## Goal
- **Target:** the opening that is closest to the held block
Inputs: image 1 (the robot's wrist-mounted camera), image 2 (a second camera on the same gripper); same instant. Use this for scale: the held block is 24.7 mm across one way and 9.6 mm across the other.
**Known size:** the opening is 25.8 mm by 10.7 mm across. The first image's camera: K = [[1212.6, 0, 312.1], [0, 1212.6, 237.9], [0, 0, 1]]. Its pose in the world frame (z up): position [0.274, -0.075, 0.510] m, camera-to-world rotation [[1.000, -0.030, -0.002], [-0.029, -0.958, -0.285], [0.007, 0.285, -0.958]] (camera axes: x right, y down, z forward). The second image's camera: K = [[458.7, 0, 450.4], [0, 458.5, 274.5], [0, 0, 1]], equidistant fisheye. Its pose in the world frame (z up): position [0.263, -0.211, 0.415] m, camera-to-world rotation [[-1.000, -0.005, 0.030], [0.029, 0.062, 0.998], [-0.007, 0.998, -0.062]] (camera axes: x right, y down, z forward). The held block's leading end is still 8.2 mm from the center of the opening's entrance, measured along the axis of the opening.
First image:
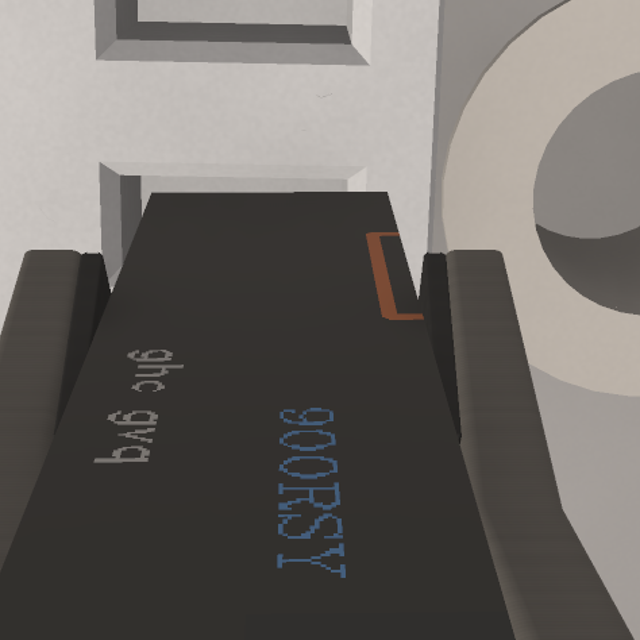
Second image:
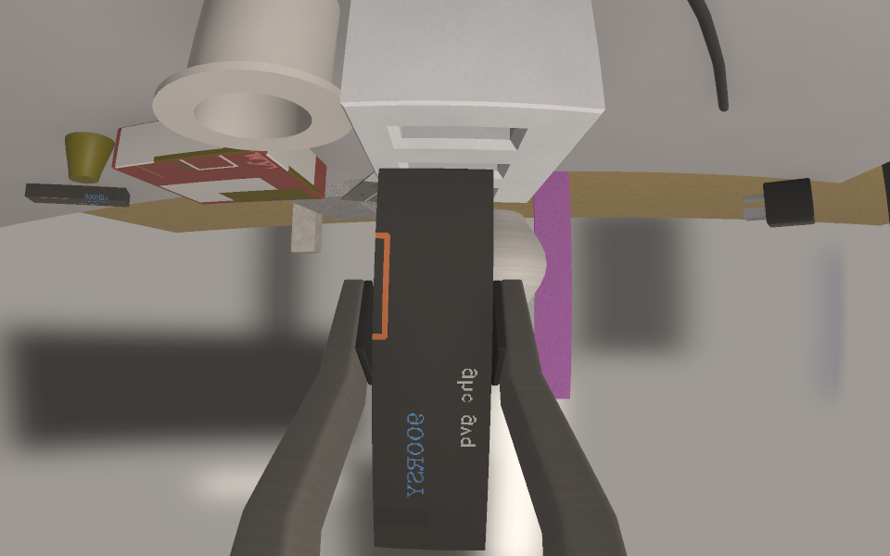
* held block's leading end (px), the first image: [270, 235]
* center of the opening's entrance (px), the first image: [232, 227]
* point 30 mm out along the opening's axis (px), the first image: [214, 320]
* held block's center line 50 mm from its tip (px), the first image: [259, 462]
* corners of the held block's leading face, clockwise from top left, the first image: [151, 192], [387, 191], [385, 277], [155, 278]
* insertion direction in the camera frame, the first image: [-0.01, -0.29, 0.96]
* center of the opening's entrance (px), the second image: [456, 138]
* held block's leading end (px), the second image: [436, 174]
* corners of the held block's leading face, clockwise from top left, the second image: [378, 167], [493, 169], [490, 181], [384, 180]
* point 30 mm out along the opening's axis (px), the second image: [456, 271]
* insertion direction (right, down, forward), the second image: [0.01, -1.00, 0.06]
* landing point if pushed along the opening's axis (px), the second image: [437, 140]
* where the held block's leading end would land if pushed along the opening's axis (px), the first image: [272, 214]

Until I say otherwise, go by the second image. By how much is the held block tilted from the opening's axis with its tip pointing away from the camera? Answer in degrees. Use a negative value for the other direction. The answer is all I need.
1

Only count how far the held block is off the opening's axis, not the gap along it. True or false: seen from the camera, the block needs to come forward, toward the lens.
True

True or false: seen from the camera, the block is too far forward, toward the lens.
False

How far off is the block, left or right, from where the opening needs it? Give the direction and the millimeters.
4 mm left

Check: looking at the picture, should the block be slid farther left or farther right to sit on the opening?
Farther right

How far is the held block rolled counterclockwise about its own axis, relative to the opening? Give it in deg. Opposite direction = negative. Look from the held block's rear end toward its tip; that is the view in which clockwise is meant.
1

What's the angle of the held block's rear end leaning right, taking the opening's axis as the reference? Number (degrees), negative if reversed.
-1

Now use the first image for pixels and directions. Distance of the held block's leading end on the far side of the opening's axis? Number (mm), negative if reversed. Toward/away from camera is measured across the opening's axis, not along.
-2

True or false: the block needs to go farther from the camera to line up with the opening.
True

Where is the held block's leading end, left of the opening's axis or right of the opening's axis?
right

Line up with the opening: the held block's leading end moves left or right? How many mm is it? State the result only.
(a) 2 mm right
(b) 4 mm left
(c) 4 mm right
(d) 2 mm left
b
